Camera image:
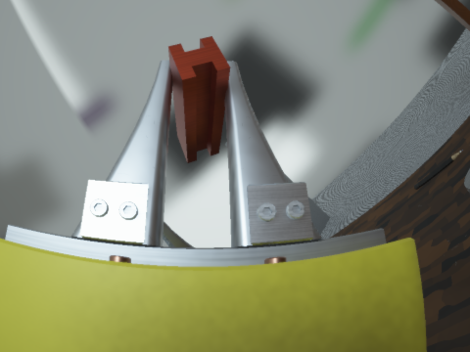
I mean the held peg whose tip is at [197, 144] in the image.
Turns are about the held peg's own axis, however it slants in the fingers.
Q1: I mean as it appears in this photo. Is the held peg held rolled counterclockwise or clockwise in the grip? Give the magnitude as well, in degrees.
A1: 20 degrees counterclockwise
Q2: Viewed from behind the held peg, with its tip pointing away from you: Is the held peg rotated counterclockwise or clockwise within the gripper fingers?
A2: counterclockwise
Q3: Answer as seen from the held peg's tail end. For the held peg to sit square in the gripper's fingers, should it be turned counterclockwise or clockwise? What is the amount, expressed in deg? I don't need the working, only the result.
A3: 20 degrees clockwise
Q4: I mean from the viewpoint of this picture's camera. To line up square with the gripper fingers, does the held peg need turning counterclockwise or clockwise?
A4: clockwise
